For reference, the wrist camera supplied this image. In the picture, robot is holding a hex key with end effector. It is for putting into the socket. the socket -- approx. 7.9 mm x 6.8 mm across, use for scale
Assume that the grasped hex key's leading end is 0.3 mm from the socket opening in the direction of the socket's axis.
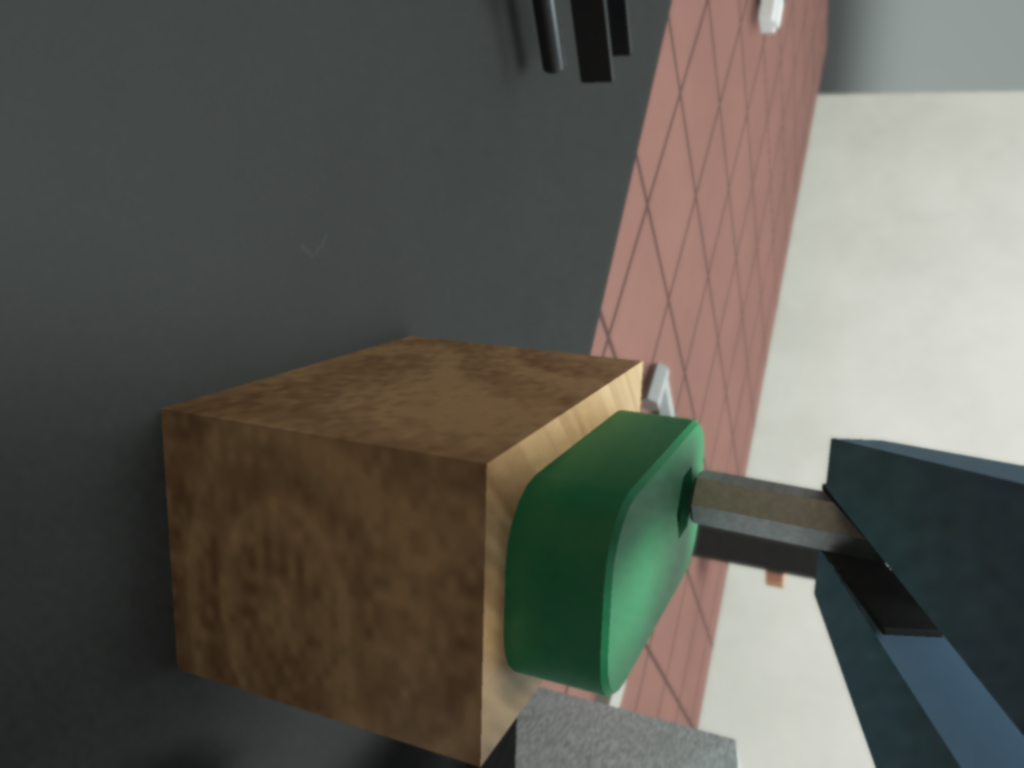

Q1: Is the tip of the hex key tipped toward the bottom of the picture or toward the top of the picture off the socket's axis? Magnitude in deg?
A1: Up, 1.5°
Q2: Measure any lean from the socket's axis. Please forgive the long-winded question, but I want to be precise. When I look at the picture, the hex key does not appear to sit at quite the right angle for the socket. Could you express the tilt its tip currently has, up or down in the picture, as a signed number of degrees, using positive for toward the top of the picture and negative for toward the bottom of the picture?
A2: +1.5°
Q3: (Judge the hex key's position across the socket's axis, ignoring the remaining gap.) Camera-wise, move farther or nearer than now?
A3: Nearer
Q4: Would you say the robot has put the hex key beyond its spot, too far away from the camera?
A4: Yes
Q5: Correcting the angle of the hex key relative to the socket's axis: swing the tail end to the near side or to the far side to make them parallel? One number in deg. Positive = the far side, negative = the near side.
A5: 2.2
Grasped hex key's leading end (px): [695, 495]
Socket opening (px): [685, 502]
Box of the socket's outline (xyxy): [678, 474, 691, 530]
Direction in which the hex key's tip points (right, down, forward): [-0.90, -0.13, 0.43]
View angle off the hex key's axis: 78.0°
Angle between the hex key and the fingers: 66.5°
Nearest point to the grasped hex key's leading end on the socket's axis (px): [687, 502]
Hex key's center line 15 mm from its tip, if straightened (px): [809, 514]
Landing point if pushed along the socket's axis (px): [693, 494]
